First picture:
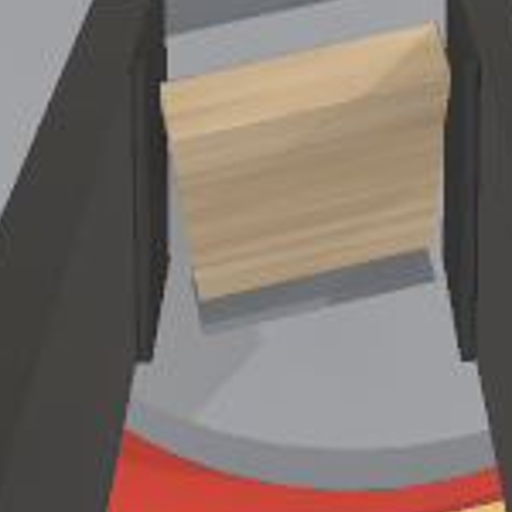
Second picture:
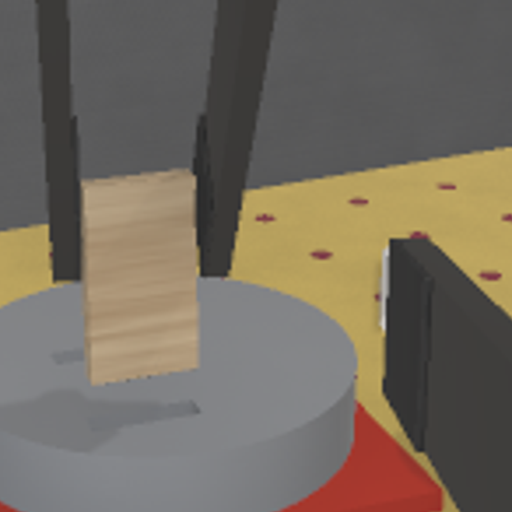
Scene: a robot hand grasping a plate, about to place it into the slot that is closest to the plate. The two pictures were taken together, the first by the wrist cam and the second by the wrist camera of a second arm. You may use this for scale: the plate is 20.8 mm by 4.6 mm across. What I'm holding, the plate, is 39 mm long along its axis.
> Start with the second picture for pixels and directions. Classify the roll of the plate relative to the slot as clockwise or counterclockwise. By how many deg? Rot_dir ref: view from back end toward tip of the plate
0°
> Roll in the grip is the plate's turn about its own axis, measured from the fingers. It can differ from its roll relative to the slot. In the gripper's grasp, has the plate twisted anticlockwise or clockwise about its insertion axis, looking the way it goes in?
Anticlockwise
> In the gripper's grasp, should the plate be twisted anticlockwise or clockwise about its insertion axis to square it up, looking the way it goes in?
Clockwise
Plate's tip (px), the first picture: (310, 249)
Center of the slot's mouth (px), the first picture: (313, 280)
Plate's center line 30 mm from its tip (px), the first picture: (306, 123)
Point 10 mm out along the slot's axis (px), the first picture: (312, 245)
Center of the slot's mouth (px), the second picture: (143, 415)
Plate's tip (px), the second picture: (142, 372)
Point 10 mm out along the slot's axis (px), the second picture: (142, 369)
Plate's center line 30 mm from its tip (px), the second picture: (138, 224)
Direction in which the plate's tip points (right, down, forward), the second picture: [0.02, 0.93, 0.37]
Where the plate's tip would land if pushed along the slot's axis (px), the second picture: (143, 416)
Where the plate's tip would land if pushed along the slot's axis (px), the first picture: (312, 281)
